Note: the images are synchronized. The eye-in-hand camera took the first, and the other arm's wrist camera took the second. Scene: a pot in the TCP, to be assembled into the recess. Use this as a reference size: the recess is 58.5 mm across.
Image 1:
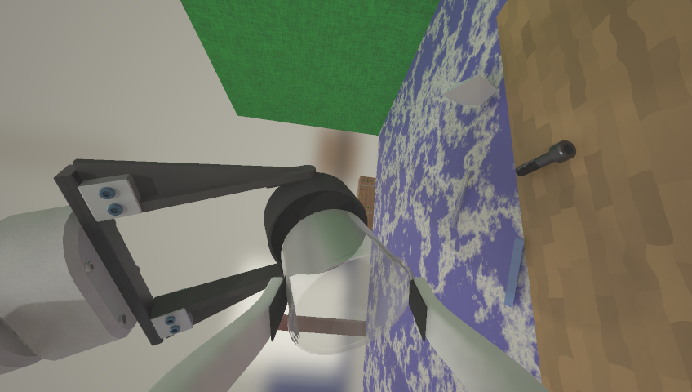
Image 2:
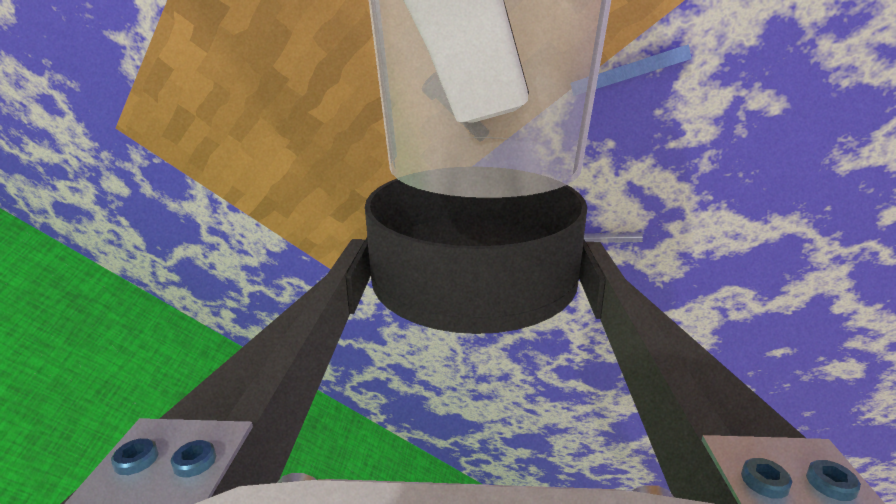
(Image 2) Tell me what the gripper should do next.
It's lined up and straight, so slide it straight in.
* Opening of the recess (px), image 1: (321, 234)
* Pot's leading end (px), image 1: (326, 248)
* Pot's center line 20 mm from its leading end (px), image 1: (338, 271)
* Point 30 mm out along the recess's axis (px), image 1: (337, 267)
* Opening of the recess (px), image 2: (474, 200)
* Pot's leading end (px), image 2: (484, 163)
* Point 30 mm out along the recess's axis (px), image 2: (476, 89)
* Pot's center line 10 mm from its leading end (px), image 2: (485, 126)
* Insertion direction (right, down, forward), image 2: [0.01, 0.89, 0.46]
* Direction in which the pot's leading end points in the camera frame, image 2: [0.01, 0.89, 0.46]
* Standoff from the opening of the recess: 10.5 mm
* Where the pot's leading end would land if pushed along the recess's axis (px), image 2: (483, 200)
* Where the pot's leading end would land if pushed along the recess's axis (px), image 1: (321, 237)
